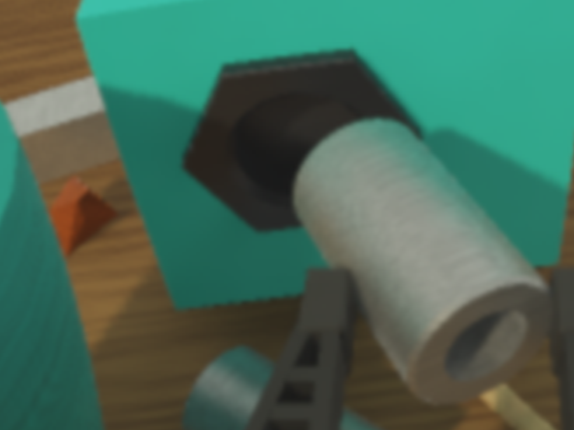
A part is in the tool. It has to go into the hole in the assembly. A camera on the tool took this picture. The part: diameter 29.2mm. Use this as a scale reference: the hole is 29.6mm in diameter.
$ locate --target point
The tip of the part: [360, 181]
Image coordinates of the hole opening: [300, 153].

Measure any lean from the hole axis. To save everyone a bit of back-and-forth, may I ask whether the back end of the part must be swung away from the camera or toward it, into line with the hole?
Away
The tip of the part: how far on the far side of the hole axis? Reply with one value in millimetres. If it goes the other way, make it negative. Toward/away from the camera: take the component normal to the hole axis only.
-4.4
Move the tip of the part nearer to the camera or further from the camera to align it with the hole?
further
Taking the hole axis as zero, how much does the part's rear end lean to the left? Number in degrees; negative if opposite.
-20
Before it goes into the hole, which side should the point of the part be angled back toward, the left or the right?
It should be angled back toward the right.
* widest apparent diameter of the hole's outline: 133 px
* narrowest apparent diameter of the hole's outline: 101 px
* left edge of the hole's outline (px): [234, 160]
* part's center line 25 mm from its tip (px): [416, 255]
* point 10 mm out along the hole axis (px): [302, 183]
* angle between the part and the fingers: 29°
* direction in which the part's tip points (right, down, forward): [-0.49, -0.66, 0.57]
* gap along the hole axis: 15.7 mm
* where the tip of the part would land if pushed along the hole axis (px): [354, 133]
